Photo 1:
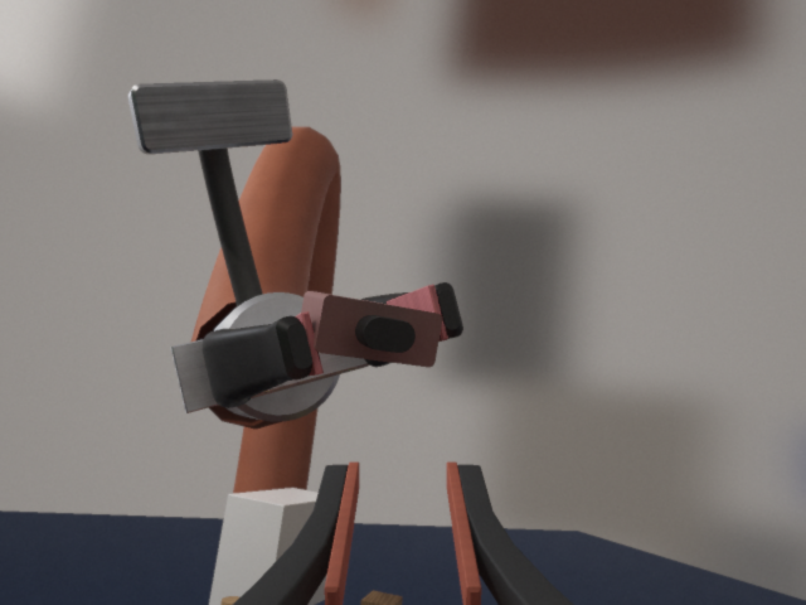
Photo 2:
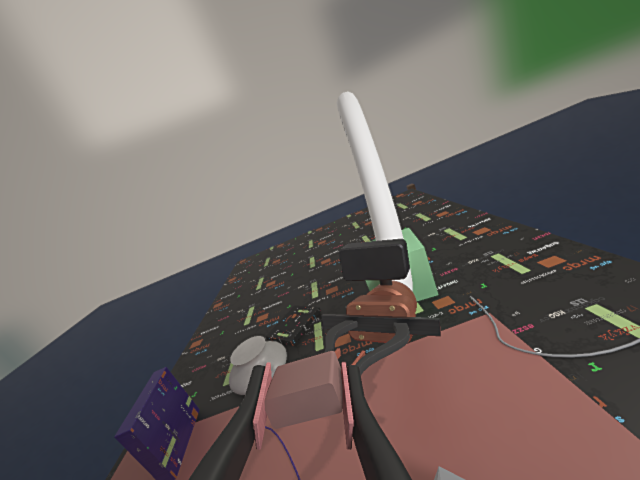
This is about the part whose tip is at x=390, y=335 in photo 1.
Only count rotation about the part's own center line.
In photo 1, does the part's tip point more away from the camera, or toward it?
Toward

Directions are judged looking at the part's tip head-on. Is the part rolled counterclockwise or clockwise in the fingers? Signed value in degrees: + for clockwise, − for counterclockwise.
+21
